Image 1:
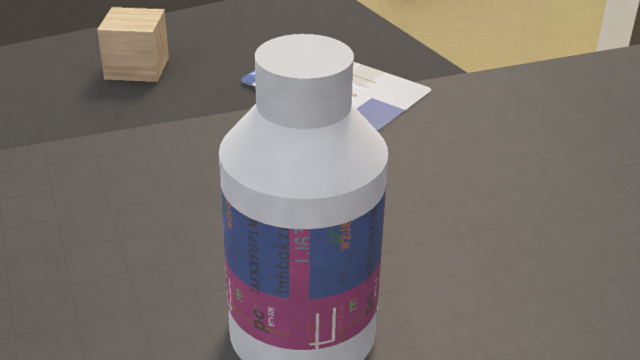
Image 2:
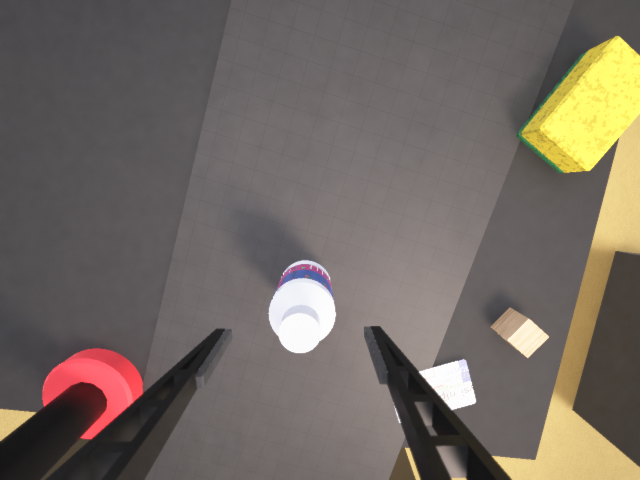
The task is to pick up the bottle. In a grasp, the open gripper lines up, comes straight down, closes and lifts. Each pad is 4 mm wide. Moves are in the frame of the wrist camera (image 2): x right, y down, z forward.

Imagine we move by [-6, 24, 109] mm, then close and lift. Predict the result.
It's held firmly, and lifts cleanly.

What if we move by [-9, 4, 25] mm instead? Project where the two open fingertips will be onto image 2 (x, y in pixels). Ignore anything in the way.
[228, 326] and [335, 324]

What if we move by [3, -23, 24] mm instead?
[254, 267] and [362, 265]
